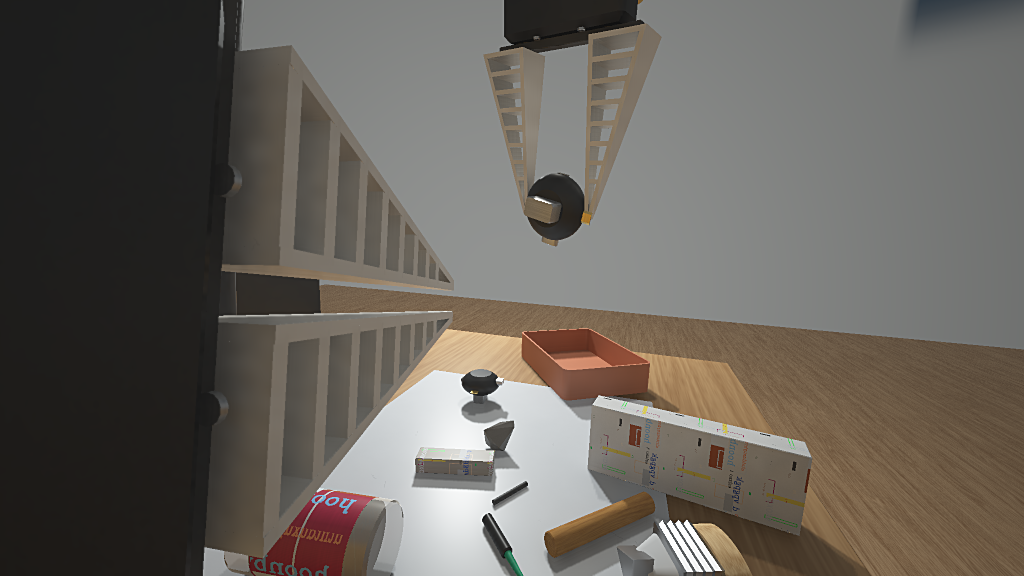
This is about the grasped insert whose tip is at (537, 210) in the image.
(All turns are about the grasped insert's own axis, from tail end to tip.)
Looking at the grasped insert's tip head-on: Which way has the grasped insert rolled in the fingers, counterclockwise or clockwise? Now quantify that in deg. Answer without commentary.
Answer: 11° clockwise
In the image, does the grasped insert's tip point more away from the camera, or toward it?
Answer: toward
